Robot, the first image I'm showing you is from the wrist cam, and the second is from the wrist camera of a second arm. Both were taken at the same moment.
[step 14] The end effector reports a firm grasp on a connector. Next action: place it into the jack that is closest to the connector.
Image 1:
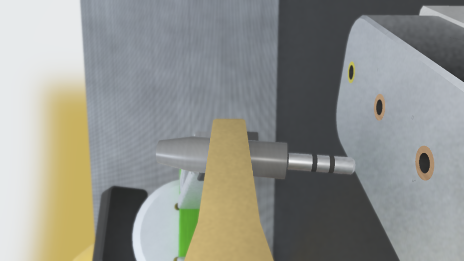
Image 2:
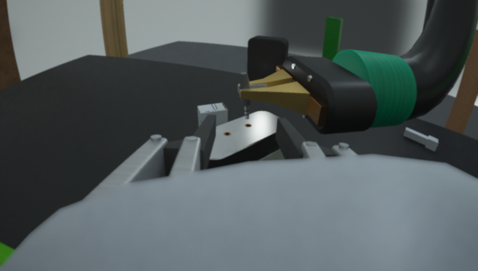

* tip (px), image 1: (353, 166)
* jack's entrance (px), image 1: (424, 163)
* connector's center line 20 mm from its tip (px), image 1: (256, 158)
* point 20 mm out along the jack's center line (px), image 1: (317, 162)
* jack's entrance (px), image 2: (248, 125)
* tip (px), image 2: (247, 118)
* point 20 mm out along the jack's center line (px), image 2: (248, 105)
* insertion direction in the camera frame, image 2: [-0.01, 0.85, 0.53]
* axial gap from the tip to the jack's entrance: 11 mm
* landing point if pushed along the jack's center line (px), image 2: (246, 129)
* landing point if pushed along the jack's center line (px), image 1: (405, 166)
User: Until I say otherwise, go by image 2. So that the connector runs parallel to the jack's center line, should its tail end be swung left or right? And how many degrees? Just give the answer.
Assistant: 5° right
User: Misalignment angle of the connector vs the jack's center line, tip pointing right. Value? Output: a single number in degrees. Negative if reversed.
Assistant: 5
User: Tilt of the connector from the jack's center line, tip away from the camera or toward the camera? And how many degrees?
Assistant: 4° away
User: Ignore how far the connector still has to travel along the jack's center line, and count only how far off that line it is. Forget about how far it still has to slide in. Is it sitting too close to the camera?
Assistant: Yes
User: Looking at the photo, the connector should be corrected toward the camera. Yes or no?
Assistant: No
